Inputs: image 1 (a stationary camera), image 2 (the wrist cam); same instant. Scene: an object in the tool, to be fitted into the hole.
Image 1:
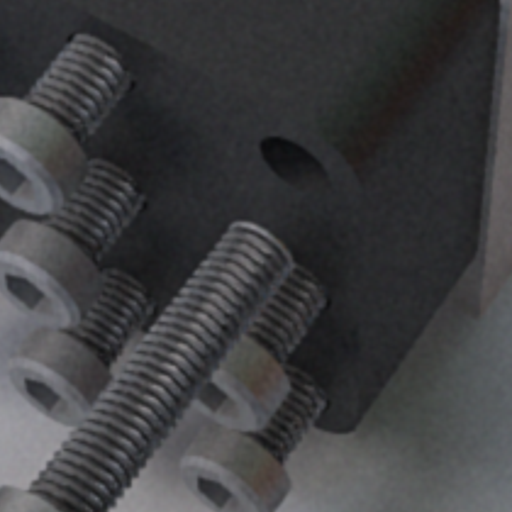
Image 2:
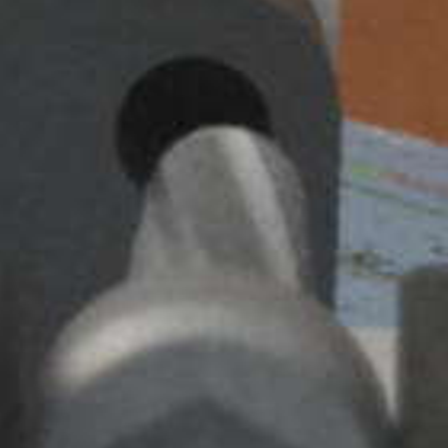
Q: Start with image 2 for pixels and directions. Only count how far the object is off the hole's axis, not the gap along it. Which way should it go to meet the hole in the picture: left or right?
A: Left

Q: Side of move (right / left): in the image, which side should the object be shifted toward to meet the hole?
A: Left

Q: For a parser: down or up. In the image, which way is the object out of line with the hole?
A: down

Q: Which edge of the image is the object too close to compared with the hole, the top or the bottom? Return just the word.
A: bottom
